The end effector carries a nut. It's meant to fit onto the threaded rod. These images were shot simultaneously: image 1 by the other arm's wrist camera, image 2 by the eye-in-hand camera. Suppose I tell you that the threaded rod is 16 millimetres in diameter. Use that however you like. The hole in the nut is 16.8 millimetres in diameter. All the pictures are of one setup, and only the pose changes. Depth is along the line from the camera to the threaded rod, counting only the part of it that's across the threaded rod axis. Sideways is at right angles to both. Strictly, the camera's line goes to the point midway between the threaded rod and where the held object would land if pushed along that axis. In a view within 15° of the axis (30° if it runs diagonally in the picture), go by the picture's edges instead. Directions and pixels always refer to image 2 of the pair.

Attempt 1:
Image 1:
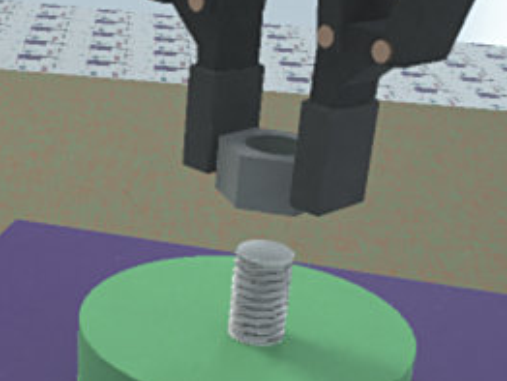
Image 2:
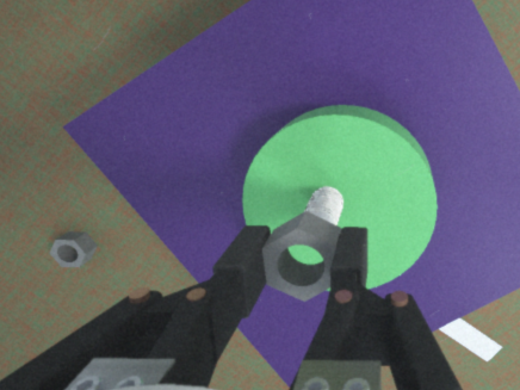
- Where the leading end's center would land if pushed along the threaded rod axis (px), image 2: [317, 226]

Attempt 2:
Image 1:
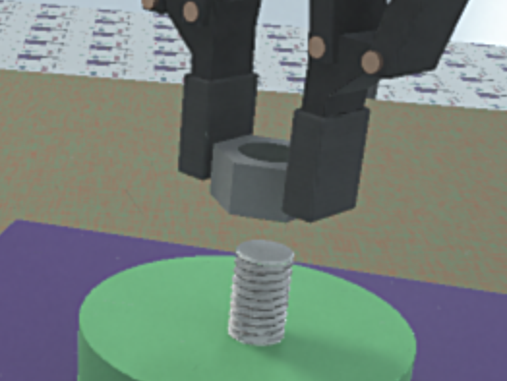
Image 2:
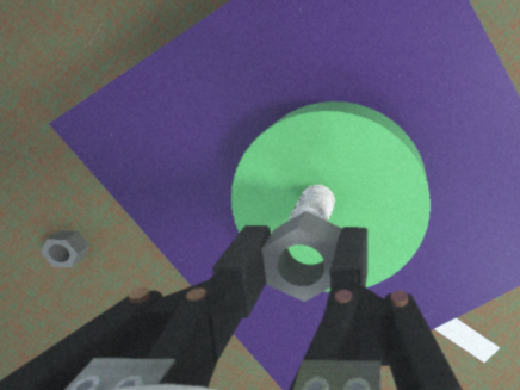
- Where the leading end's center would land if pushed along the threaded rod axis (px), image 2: [315, 230]

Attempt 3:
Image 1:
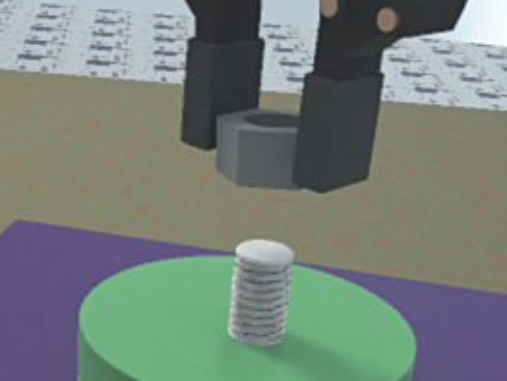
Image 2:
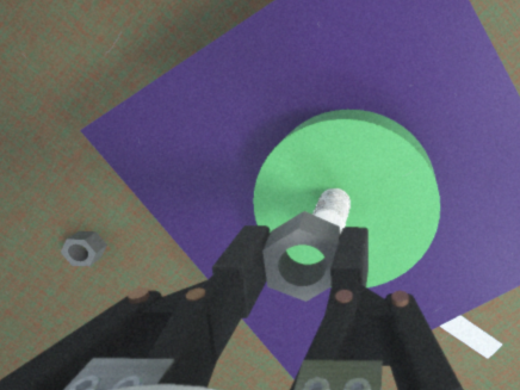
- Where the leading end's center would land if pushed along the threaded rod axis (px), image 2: [319, 218]
